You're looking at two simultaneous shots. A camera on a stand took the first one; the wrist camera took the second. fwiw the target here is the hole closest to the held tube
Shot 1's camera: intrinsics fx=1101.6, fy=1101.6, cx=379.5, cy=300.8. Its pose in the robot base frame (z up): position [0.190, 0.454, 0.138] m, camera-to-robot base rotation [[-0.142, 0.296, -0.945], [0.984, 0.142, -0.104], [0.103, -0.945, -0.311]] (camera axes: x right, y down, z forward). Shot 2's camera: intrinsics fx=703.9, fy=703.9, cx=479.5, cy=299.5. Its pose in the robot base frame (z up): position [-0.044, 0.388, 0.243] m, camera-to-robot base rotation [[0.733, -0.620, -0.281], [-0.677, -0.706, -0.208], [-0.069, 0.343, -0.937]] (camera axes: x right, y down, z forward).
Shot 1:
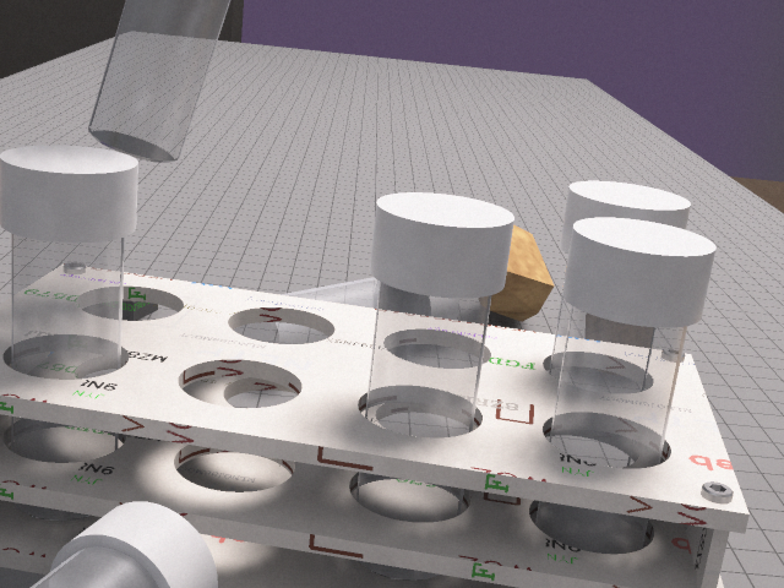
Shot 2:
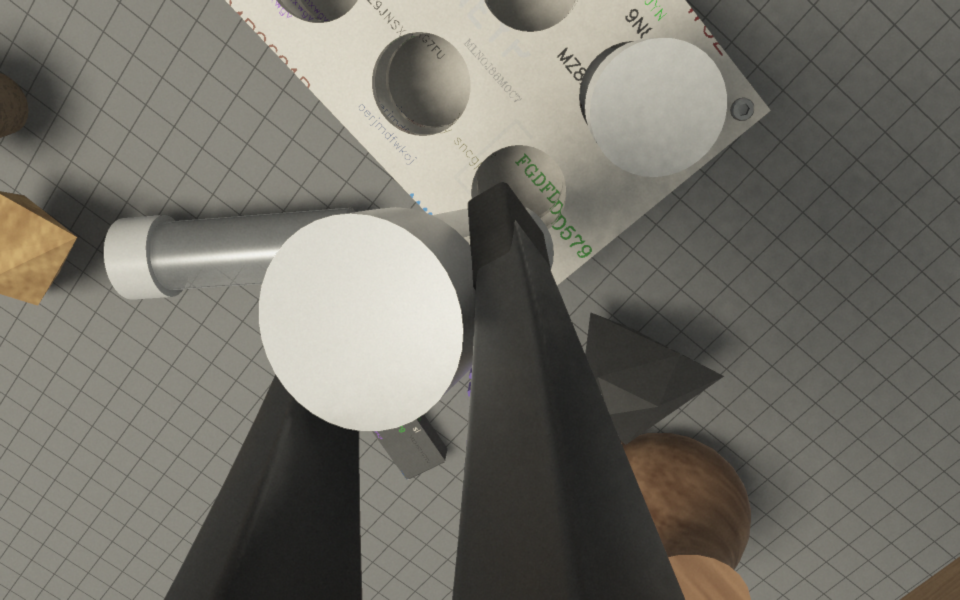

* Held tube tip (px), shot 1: (133, 146)
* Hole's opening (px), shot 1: (130, 302)
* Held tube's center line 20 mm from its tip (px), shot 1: (156, 72)
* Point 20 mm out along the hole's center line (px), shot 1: (133, 229)
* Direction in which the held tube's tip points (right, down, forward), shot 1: [-0.35, 0.89, 0.29]
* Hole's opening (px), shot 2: (518, 193)
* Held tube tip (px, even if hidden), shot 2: (505, 252)
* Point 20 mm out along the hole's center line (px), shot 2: (517, 208)
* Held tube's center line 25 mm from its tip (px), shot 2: (476, 266)
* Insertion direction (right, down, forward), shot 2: [0.07, -0.34, 0.94]
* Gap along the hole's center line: 40.1 mm
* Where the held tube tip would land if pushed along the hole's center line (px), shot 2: (510, 213)
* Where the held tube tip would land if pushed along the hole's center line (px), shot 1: (128, 294)
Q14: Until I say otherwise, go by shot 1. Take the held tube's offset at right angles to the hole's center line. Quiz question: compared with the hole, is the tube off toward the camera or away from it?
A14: Away from it
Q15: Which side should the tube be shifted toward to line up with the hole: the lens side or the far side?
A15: the lens side
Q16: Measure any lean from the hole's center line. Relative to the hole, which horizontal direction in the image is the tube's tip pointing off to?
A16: Left
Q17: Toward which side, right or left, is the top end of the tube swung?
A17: right
